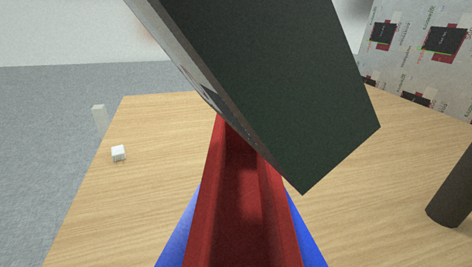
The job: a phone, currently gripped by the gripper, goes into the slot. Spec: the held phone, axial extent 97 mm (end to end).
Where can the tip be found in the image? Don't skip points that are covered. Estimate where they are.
(243, 109)
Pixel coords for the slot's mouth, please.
(241, 161)
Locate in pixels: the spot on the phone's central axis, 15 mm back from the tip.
(202, 51)
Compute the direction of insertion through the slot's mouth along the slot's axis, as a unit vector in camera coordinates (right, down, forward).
[0.00, 0.87, 0.49]
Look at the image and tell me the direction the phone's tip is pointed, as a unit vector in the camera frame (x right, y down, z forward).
[0.56, 0.73, 0.40]
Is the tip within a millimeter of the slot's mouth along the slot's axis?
no
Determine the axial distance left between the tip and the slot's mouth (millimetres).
20.5
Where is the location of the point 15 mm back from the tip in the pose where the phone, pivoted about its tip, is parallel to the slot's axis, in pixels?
(245, 37)
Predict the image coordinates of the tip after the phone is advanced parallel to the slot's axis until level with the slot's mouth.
(241, 176)
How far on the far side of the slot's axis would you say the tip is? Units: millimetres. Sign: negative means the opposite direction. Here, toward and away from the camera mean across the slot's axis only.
-6.5
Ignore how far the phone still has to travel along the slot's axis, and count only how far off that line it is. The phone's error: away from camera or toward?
Toward the camera.
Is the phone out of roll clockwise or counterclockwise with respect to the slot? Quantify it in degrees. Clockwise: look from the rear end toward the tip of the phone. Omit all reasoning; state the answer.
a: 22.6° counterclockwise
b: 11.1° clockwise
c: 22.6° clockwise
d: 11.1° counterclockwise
a
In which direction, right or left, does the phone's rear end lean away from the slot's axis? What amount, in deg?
34.4° left
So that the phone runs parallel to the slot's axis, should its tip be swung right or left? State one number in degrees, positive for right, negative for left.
-34.4
